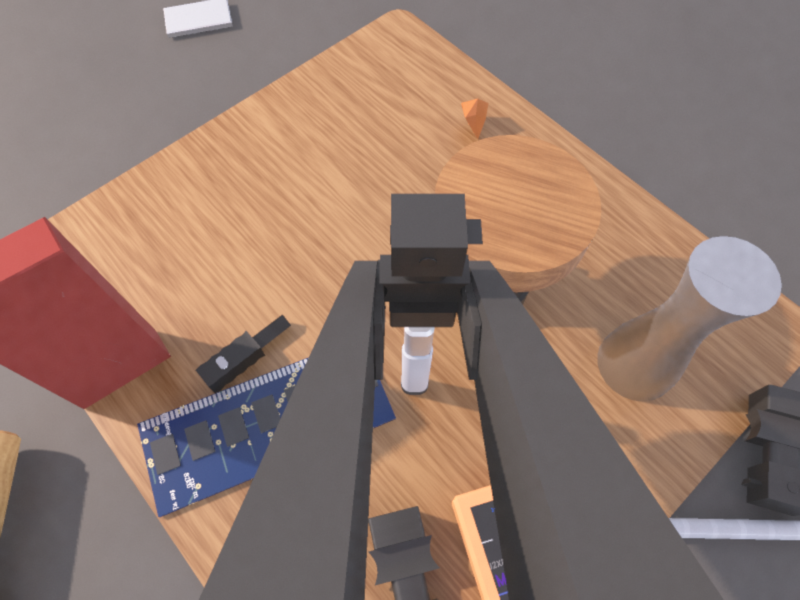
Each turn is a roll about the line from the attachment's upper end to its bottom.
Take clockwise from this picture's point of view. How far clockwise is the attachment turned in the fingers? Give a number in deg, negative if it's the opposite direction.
0
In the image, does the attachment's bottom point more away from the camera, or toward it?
away
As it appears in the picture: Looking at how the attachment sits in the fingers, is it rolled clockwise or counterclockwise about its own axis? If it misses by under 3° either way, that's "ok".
ok
